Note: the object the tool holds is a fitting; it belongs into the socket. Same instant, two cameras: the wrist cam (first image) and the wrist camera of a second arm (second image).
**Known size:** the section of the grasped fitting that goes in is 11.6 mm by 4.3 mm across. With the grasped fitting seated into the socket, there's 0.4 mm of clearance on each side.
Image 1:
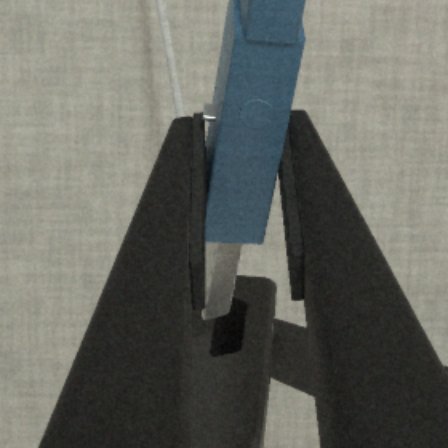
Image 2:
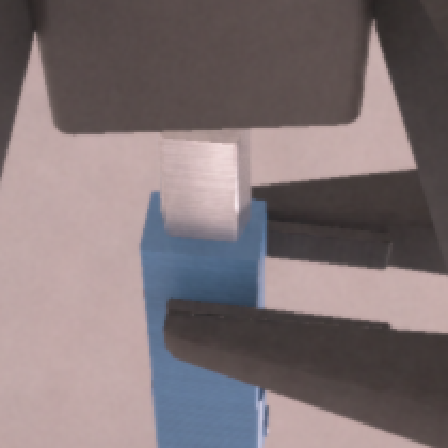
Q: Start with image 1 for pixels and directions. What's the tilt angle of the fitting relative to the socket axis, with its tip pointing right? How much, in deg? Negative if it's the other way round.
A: -6

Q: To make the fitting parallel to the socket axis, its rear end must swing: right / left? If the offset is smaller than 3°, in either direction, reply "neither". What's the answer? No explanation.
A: Left

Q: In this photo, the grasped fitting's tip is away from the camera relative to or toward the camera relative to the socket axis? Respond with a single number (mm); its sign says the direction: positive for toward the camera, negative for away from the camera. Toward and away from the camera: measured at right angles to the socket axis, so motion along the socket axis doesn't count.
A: 3.8

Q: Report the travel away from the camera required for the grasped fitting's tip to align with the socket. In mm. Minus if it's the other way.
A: 3.8

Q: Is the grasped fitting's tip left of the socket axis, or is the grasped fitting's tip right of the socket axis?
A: Left

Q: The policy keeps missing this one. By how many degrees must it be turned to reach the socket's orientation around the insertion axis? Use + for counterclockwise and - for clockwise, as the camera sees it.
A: -9°
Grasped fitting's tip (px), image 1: x=215, y=290
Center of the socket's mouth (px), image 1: x=229, y=323
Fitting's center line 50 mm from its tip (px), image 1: x=263, y=28
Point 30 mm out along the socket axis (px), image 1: x=235, y=186
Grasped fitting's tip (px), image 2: x=200, y=127
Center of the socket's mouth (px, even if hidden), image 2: x=160, y=79
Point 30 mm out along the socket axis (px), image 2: x=171, y=225
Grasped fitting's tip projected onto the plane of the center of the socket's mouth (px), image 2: x=198, y=63
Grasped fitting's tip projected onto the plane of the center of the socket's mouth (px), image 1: x=213, y=343
